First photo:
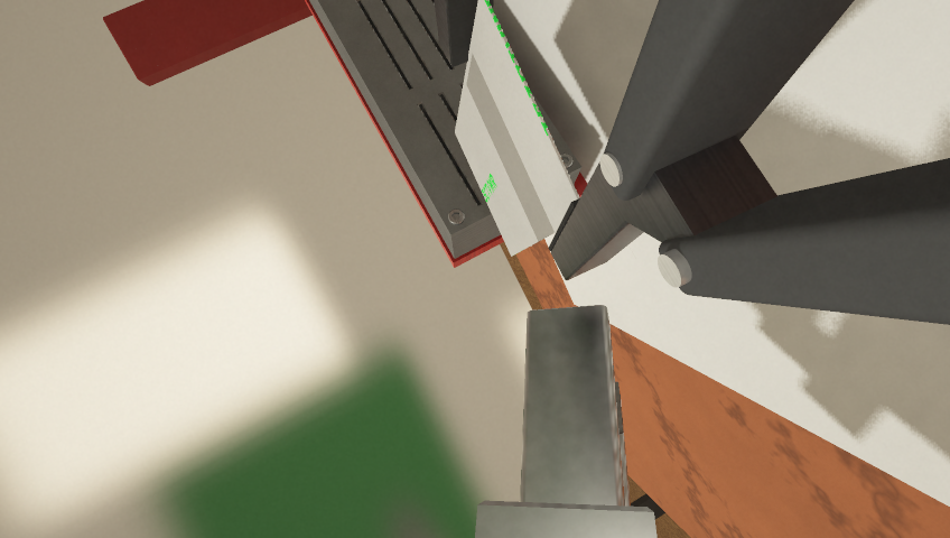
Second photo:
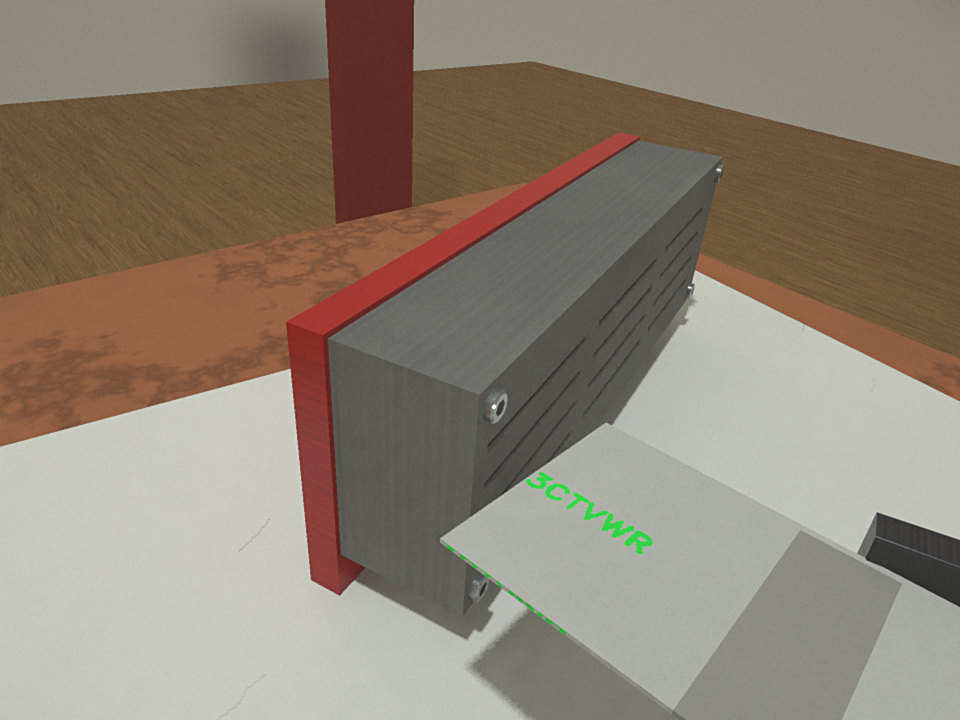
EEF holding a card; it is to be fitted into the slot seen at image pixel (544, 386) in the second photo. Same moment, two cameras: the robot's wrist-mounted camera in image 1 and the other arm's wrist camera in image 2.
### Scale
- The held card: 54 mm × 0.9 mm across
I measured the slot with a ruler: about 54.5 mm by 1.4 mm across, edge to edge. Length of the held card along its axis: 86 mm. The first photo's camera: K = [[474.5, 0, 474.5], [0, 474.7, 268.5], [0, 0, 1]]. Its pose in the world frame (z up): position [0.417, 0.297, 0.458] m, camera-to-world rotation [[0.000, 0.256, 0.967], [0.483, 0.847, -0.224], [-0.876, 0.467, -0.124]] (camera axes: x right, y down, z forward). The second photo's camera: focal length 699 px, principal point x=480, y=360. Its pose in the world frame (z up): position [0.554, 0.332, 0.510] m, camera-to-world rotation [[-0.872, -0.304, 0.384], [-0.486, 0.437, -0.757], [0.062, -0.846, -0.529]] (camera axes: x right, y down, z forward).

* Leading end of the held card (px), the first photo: x=483, y=193
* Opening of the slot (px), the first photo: x=448, y=152
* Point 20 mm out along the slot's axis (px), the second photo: x=625, y=414

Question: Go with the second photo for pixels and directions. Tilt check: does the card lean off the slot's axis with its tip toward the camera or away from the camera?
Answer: Away

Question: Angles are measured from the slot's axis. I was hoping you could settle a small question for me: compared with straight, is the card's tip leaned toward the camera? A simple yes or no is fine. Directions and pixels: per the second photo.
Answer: No
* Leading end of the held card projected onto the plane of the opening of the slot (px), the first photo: x=483, y=204
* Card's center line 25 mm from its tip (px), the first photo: x=492, y=177
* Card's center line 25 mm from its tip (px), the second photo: x=643, y=540
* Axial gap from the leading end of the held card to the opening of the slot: 10.6 mm

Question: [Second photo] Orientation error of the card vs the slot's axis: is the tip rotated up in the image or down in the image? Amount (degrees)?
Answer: 8 degrees up

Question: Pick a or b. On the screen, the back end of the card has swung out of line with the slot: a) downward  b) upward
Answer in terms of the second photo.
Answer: a

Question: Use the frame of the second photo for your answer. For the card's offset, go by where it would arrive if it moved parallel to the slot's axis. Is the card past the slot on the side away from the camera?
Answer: No

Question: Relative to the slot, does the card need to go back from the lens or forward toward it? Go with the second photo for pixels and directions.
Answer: Back from the lens, 21.1 mm.
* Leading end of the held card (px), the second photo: x=533, y=474
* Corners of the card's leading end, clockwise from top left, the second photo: x=444, y=534, x=602, y=424, x=601, y=427, x=444, y=538

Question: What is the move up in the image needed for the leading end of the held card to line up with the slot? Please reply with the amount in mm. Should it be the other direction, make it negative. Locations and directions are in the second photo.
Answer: 18.5
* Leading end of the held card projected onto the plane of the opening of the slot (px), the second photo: x=486, y=455

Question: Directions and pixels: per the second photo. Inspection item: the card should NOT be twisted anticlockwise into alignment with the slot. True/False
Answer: False

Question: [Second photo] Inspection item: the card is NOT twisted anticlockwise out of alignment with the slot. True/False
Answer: True
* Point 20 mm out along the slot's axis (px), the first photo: x=446, y=127
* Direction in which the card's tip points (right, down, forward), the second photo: [-0.75, -0.39, 0.53]

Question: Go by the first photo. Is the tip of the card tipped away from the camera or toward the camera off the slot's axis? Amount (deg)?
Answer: 11 degrees away

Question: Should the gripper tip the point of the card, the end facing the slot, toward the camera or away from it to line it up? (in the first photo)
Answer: Toward the camera
